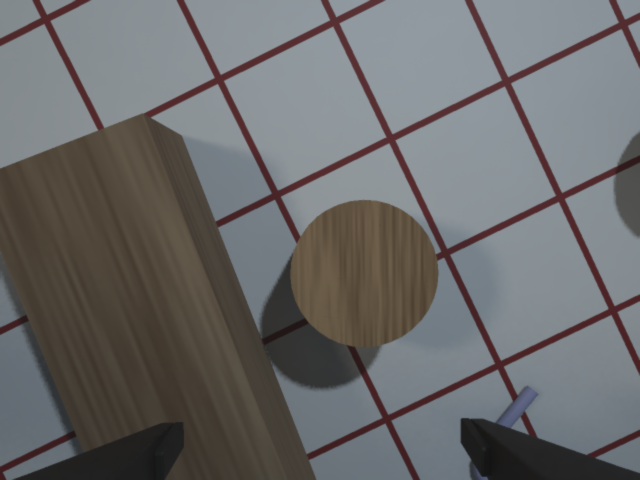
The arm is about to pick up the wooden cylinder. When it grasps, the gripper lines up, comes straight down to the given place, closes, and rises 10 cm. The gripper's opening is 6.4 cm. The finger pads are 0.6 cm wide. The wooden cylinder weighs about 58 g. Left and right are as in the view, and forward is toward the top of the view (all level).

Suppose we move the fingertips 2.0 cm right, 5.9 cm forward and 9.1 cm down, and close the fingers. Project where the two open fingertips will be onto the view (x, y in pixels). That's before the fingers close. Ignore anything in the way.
(291, 192) and (451, 190)

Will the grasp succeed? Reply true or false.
false

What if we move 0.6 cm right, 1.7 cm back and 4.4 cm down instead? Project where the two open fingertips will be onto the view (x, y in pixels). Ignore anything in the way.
(240, 428) and (442, 426)
